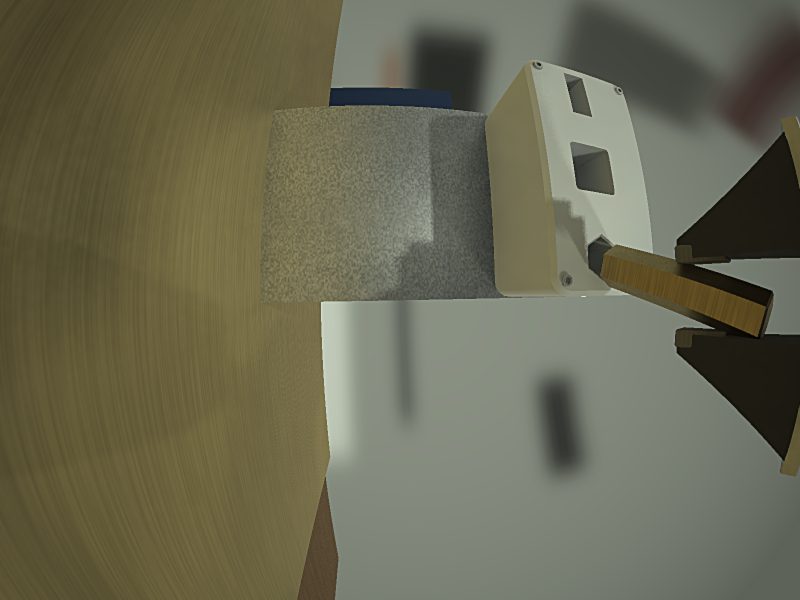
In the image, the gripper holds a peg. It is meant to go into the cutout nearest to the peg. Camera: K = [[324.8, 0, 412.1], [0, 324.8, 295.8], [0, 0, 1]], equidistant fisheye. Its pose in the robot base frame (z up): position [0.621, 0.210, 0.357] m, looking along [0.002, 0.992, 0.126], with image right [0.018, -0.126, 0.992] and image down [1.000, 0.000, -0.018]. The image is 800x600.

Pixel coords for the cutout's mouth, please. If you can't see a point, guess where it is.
(603, 257)

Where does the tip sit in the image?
(611, 265)

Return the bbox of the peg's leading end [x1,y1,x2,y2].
[600, 247, 621, 282]

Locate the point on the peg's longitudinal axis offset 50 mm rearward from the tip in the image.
(736, 307)

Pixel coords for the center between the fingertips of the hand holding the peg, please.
(680, 296)

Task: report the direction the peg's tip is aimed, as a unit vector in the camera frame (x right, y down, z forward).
[-0.34, -0.29, 0.90]

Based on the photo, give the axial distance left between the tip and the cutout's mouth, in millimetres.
3 mm

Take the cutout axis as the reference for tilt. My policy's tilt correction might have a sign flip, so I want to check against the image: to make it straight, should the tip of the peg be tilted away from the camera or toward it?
The tip should be tilted away from the camera.

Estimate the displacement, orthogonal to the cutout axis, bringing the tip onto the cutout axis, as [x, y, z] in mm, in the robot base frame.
[-3.2, 0.0, -0.9]

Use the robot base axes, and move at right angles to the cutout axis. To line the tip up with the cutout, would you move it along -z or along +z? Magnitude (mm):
-z, 1 mm

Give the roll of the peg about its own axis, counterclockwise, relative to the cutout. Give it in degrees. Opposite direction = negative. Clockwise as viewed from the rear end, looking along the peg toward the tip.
-1

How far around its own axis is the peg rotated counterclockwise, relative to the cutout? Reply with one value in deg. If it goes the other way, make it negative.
-1

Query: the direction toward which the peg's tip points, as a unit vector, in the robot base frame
[-0.29, 0.93, -0.22]

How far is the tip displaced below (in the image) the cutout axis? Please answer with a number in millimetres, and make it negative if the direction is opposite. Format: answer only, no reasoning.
3

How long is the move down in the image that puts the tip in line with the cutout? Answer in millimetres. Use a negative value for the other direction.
-3

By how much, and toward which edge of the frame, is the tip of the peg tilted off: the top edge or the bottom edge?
19° toward the top edge
